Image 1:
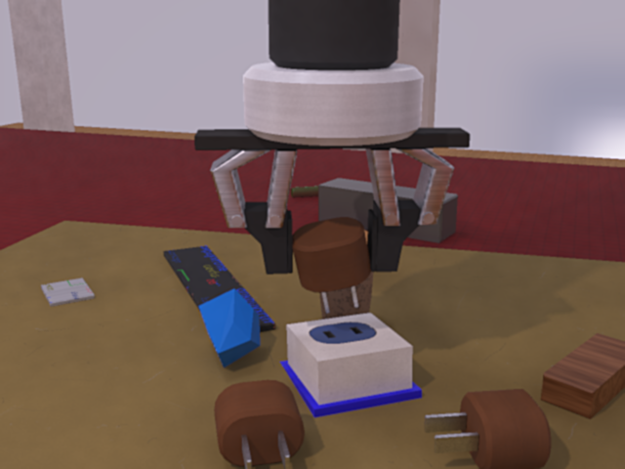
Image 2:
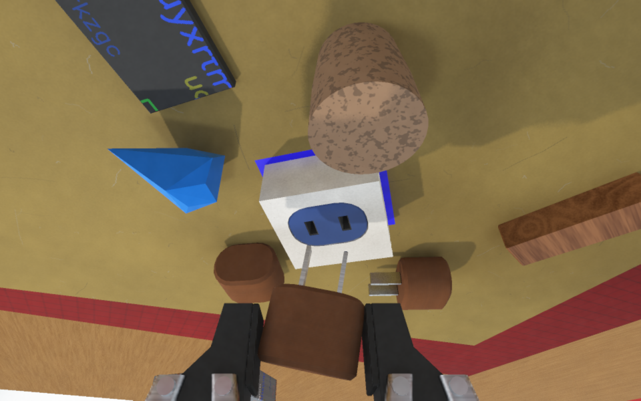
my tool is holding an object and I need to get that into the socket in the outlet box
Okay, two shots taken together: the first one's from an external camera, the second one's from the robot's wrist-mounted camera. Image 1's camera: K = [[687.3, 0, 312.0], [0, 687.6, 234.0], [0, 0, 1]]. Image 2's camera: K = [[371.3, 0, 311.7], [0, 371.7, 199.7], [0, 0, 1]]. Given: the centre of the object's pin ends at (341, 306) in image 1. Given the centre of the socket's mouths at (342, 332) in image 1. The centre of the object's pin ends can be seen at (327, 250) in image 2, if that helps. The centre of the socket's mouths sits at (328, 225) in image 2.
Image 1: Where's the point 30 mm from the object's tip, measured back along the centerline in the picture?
(330, 248)
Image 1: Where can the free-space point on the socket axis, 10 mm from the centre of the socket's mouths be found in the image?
(342, 310)
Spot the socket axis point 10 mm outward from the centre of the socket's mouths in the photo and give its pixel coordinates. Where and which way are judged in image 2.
(328, 248)
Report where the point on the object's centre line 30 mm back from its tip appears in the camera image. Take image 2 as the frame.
(310, 341)
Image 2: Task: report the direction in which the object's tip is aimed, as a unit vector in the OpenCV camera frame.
[0.19, -0.88, 0.44]
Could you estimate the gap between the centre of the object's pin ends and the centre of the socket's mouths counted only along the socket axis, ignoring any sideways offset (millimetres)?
11.8 mm
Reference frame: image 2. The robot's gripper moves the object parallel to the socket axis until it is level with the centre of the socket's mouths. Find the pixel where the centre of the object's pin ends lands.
(327, 224)
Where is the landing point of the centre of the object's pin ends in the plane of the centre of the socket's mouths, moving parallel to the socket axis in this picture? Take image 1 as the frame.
(341, 331)
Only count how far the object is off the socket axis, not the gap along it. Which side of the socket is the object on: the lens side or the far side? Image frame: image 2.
the lens side
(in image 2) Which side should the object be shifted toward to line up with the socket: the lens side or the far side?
the far side
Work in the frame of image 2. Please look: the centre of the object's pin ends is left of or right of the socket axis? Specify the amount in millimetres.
left, 0.3 mm
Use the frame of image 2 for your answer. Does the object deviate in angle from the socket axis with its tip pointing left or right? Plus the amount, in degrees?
right, 10 deg
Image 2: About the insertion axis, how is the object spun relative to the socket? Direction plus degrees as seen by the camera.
CW 15°
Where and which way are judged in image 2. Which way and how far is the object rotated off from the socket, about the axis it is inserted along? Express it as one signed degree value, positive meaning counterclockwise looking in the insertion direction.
-15°
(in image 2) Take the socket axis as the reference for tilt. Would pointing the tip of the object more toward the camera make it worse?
Yes
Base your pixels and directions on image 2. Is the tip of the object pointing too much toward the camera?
Yes
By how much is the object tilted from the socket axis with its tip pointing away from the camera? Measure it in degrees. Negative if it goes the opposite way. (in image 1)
17
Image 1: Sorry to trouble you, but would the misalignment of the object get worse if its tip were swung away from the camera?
Yes
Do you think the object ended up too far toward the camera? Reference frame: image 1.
No
